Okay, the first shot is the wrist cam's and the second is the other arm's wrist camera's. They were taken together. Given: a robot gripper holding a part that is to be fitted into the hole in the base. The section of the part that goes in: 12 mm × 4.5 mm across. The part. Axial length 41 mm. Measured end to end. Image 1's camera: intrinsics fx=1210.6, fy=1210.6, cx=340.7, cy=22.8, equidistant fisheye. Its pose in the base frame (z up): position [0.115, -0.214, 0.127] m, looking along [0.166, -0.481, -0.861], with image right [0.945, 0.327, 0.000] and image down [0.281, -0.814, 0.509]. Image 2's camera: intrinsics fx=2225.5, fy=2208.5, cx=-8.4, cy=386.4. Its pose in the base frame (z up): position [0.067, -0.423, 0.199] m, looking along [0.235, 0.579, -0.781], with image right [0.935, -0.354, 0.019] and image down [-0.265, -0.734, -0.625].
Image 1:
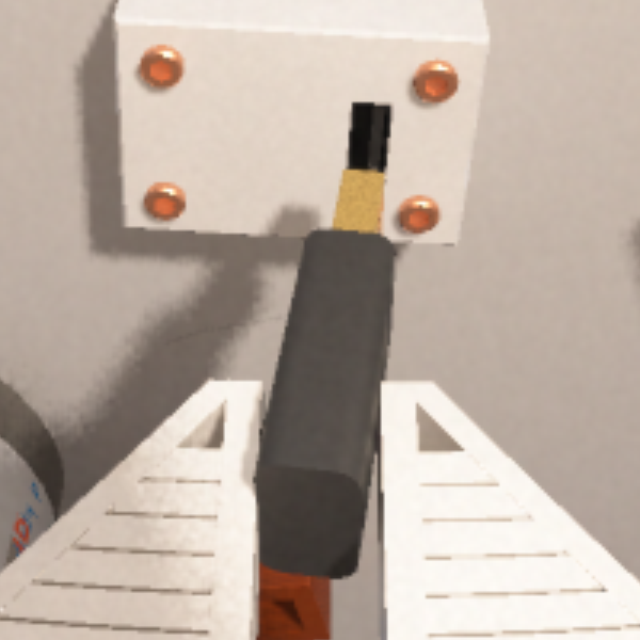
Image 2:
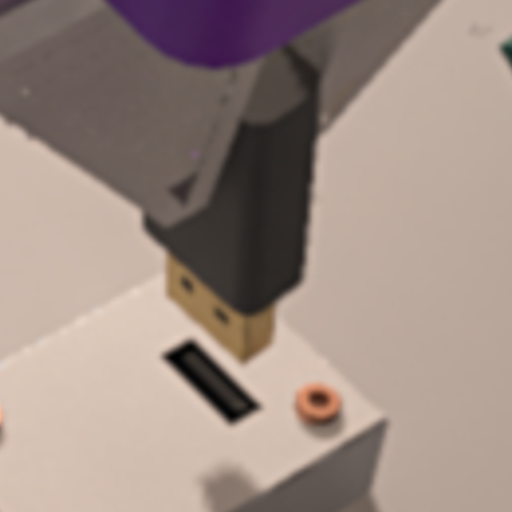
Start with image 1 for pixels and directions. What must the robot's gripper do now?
Swing the part's tail end 7 deg to the right, pivoting on its tip. Twist it 3 deg clockwise, as seen from its tail end. Shift the part 0.9 mm to the right and 0.5 mm toward the viewer. Then push it straight in.
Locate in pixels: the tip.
(362, 212)
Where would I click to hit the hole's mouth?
(368, 146)
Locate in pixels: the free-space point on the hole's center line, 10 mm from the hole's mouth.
(370, 200)
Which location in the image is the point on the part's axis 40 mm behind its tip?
(309, 512)
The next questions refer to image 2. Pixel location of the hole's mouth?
(211, 381)
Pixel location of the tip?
(219, 319)
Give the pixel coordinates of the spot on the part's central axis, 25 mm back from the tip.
(225, 169)
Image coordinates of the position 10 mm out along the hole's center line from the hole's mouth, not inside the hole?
(220, 321)
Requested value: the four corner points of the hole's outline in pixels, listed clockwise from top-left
(158, 355), (192, 336), (264, 407), (230, 427)
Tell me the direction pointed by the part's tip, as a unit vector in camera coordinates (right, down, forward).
[0.06, 0.54, 0.84]
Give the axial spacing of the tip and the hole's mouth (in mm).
11.4 mm
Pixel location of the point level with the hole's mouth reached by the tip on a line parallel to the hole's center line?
(209, 388)
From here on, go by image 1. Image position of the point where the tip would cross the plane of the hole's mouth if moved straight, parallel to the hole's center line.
(361, 150)
